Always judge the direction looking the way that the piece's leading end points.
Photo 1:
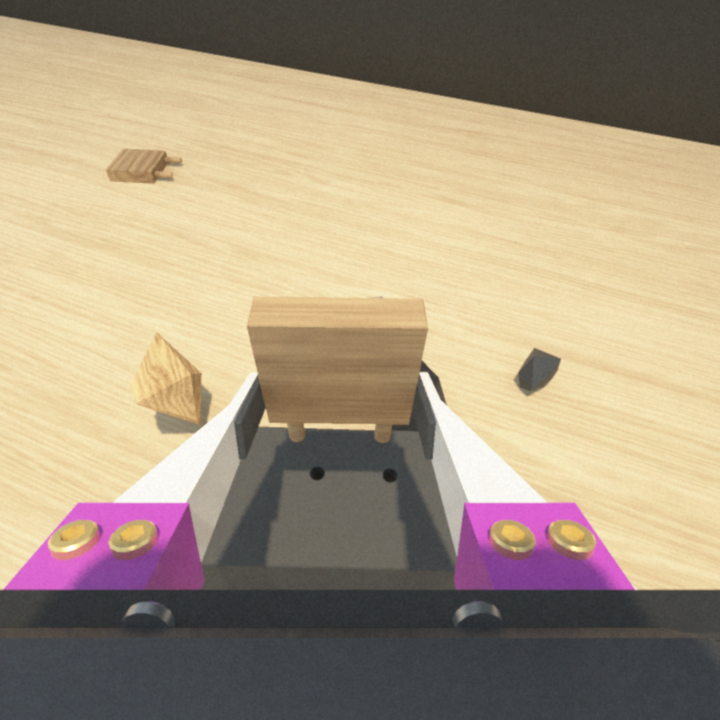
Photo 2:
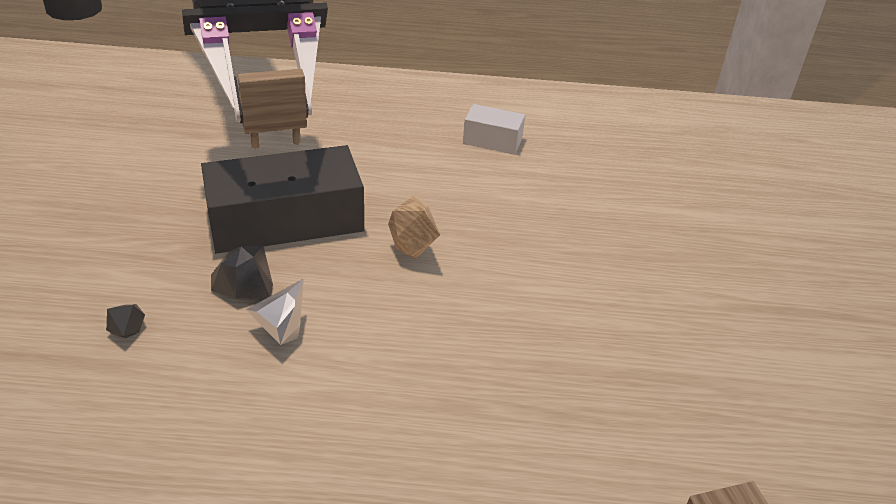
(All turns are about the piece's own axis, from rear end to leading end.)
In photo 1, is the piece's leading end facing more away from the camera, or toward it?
away
